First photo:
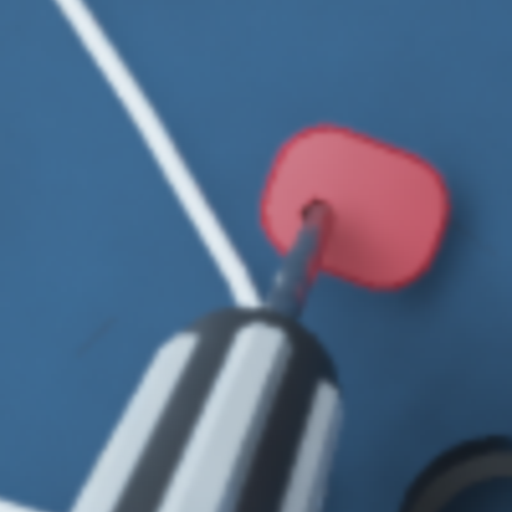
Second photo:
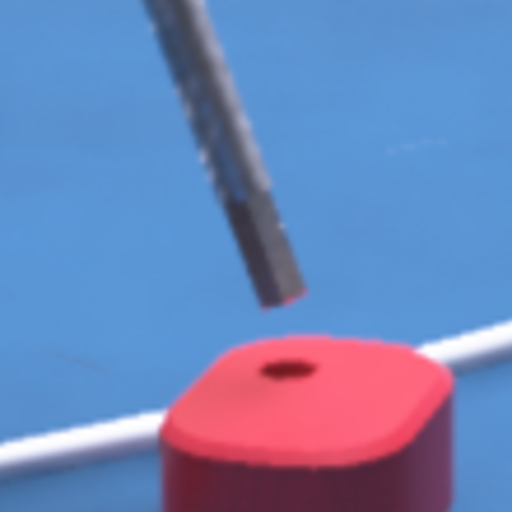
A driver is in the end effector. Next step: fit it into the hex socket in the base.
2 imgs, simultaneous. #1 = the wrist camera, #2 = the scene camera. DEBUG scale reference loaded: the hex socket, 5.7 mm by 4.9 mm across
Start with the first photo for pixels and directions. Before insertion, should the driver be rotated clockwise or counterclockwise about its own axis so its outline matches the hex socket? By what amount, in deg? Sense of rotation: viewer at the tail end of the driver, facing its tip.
Can't tell exactly from this view: somewhere between 51 deg clockwise and 14 deg clockwise. A closer look or another angle would help.

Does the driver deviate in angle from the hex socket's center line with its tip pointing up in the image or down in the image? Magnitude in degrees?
18 deg up

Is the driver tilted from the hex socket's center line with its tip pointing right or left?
right

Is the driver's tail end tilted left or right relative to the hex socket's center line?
left
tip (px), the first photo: (320, 218)
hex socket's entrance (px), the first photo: (317, 216)
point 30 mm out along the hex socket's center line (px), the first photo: (311, 217)
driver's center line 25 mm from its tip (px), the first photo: (296, 277)
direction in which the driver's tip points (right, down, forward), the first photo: [-0.02, -0.41, 0.91]
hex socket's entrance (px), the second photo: (288, 369)
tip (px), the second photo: (284, 299)
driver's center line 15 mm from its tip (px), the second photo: (225, 141)
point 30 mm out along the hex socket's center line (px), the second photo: (281, 39)
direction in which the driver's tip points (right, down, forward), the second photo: [0.38, 0.90, 0.22]
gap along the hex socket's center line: 6.8 mm
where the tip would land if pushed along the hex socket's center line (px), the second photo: (285, 371)
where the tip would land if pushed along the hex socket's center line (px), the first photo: (321, 218)

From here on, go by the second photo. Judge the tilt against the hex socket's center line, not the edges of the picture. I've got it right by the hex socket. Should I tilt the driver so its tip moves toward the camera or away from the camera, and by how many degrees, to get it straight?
Tip away from the camera, 6°

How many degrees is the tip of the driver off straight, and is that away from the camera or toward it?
6°, toward the camera
